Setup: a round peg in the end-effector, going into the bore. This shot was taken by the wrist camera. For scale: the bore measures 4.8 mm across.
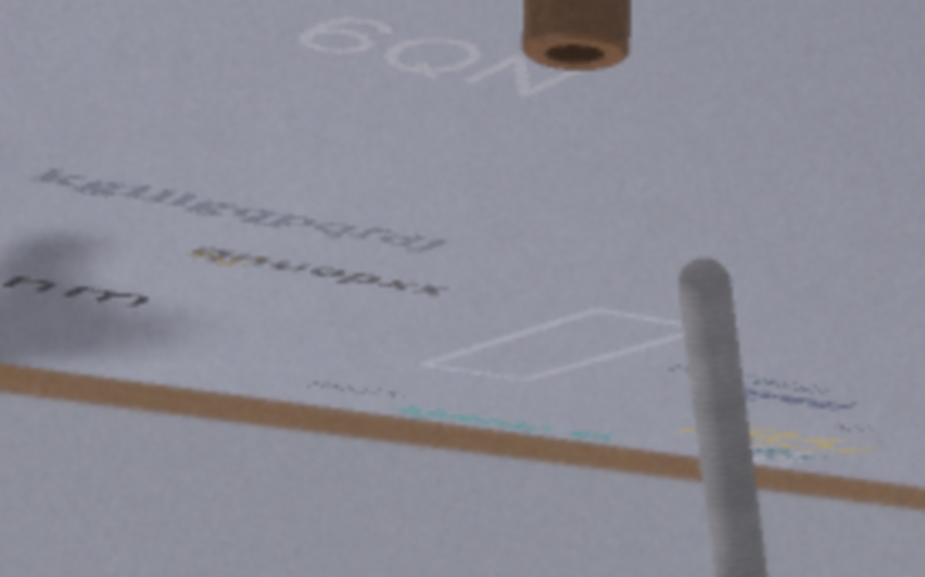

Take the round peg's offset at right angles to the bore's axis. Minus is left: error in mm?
11 mm

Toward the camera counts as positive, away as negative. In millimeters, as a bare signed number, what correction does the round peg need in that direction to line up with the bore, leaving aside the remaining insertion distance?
1

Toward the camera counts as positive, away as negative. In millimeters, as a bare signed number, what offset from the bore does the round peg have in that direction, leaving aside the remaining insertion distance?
-1

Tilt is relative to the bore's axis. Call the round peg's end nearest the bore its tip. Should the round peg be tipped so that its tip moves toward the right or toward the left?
Its tip should move toward the right.

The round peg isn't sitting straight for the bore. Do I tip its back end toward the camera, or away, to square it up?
Toward
